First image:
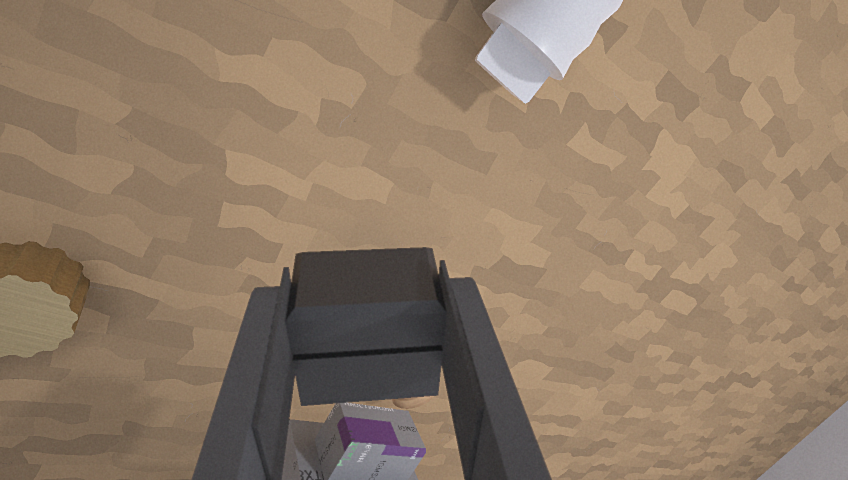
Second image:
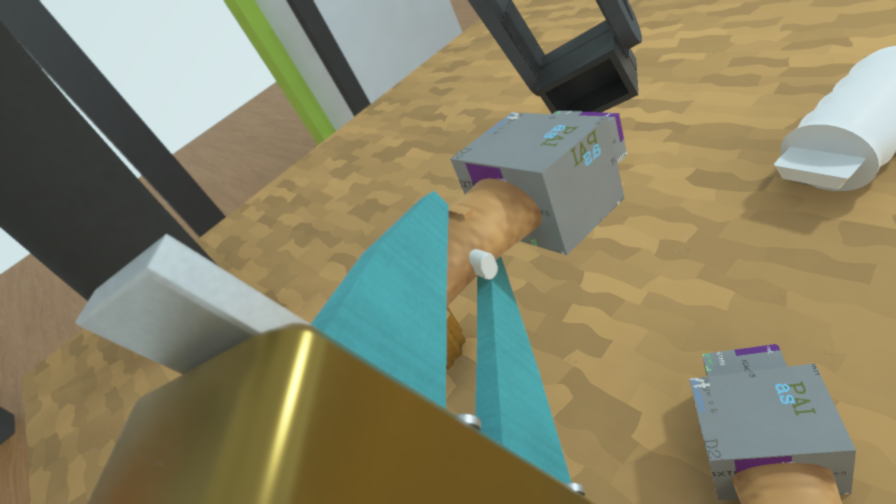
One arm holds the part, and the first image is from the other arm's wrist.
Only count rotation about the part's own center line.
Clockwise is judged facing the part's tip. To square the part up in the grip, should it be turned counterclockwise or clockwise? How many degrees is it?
6° clockwise
